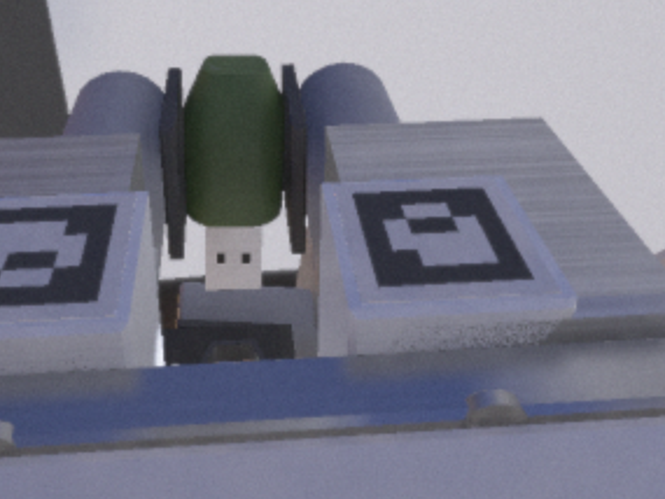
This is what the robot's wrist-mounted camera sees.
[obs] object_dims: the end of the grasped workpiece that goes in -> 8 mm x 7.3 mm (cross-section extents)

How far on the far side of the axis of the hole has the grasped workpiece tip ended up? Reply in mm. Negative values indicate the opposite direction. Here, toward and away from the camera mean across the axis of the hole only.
-1.3
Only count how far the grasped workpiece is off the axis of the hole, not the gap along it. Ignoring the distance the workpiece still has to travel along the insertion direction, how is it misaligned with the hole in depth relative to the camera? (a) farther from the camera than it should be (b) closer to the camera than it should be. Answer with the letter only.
b
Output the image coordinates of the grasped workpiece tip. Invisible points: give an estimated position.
(232, 274)
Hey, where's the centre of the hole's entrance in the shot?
(233, 362)
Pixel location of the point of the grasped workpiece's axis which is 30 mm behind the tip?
(235, 91)
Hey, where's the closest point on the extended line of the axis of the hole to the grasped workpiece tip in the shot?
(231, 268)
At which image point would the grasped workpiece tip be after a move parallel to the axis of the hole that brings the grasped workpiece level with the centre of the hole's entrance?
(234, 369)
